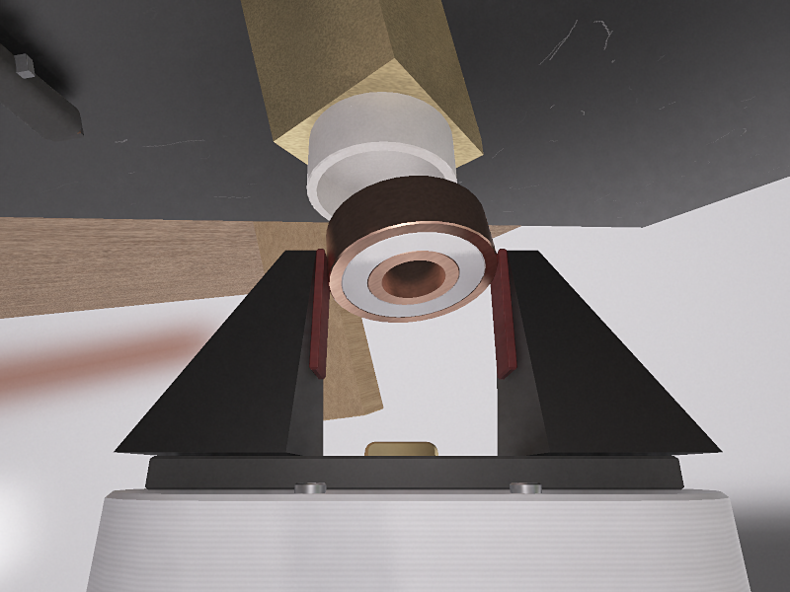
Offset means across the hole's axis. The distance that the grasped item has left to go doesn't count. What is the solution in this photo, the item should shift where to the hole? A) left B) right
A
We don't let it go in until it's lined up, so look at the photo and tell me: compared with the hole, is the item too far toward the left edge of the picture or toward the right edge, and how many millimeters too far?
Toward the right edge, 5.8 mm
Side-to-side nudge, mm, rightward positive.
-5.8 mm
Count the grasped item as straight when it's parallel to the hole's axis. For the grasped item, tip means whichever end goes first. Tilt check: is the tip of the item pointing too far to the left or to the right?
left
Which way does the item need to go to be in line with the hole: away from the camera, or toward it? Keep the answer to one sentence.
It needs to go away from the camera.
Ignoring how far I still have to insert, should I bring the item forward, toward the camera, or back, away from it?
I should bring it back.
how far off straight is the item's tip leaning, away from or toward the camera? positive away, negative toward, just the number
+9°
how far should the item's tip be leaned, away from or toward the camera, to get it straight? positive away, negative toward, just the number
-9°
